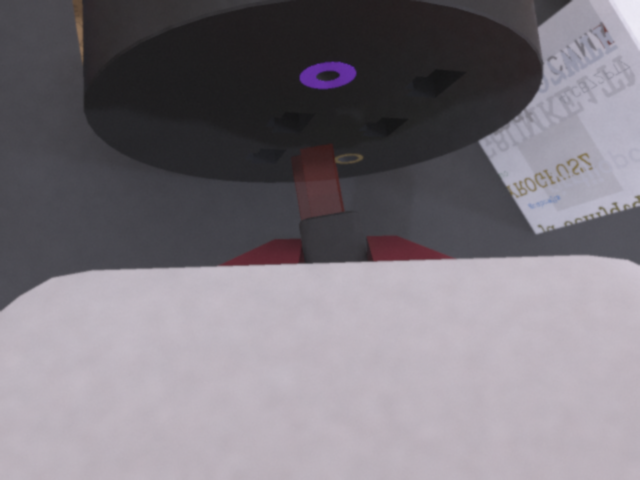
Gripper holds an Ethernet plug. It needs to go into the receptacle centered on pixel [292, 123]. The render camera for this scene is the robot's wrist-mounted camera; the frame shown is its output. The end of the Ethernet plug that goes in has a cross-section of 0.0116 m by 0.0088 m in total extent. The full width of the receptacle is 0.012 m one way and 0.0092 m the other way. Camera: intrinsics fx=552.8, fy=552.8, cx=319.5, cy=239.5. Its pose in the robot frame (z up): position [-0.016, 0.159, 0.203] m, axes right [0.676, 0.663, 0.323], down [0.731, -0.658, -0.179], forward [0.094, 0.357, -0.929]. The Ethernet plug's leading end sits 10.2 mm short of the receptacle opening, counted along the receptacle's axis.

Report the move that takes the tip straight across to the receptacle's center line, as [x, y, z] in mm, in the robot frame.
[-1.5, -1.7, -7.9]

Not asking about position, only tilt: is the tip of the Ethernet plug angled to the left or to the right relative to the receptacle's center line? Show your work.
Tip at (317, 155)
20 mm back along its center line: (333, 247)
If it were straight, that would be at (325, 249)
The difference has a component of 8.1 px to the right
At about 4.88 px/mm, that's 8.1 / 4.88 = 1.7 mm
Its back end leans asin(1.7 / 20) = 5° that way, so its tip points to the left
Final answer: left

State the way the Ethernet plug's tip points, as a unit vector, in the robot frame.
[-0.79, 0.60, -0.08]

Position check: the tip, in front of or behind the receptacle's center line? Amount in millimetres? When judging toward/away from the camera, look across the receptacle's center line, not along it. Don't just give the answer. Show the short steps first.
Tip at (317, 155), receptacle at (292, 123)
Gap along the axis ≈ 10.2 mm
Pushed straight in, it lands at (313, 110)
Its miss has a component of 11.6 px toward the viewer
Scale that way ≈ 1.74 px/mm
Offset = 11.6 / 1.74 = 6.7 mm
Final answer: 6.7 mm in front

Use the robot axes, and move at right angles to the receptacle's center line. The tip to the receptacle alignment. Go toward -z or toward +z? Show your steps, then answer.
Move to the right ≈ -4.7 mm, along [0.62, 0.72, 0.32]
Move away from the viewer ≈ 6.7 mm, along [0.21, 0.25, -0.95]
z: -4.7 × 0.32 + 6.7 × -0.95 = -7.9 mm
Final answer: -z

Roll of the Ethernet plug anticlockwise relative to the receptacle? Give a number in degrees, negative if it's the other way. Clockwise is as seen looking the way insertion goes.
21

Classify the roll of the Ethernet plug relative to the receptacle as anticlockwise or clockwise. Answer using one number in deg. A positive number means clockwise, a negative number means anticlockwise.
-21

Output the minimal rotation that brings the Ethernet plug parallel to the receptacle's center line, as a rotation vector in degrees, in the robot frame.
[3, 3, -3]

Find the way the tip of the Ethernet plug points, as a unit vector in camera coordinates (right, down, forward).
[-0.16, -0.96, 0.21]

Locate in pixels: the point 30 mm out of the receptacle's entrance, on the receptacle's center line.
(303, 254)

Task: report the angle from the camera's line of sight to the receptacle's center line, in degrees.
69

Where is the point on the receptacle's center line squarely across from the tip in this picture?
(296, 166)
